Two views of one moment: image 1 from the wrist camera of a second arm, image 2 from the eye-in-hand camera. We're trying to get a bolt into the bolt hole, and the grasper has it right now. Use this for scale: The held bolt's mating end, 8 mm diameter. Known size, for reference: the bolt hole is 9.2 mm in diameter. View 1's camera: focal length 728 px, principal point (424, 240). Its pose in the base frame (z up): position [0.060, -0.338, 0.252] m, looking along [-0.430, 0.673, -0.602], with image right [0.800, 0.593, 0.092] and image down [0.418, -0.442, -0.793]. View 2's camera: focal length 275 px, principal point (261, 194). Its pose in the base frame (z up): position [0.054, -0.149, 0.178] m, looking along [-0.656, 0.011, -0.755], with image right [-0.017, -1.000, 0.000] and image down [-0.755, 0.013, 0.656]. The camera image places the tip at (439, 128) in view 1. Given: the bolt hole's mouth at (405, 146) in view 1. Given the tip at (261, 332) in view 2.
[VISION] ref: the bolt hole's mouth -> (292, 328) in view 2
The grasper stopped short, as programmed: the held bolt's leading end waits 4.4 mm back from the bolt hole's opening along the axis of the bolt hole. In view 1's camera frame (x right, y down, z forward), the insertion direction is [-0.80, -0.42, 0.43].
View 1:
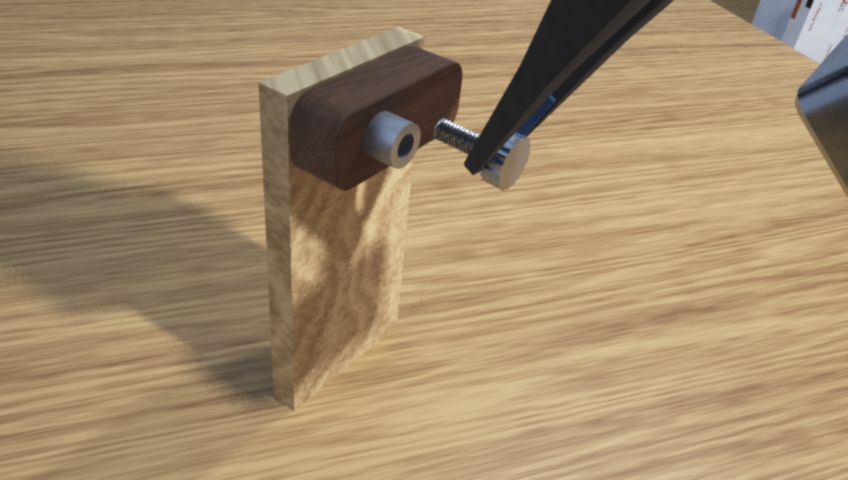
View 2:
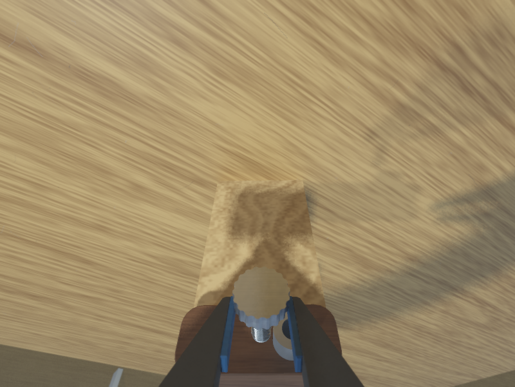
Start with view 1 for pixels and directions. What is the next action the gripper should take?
Move the bolt 10.2 mm down in the image and 9.1 mm towards the camera. Then guide it straight in.
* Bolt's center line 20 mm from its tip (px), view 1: (487, 151)
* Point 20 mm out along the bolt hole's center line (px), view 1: (453, 168)
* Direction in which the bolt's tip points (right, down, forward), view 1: [-0.79, -0.44, 0.43]
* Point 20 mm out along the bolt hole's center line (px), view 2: (295, 305)
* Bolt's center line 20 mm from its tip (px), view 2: (261, 307)
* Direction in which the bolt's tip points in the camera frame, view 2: [0.00, 0.77, 0.64]
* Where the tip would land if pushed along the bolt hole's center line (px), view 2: (261, 337)
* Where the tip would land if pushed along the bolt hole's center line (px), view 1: (429, 124)
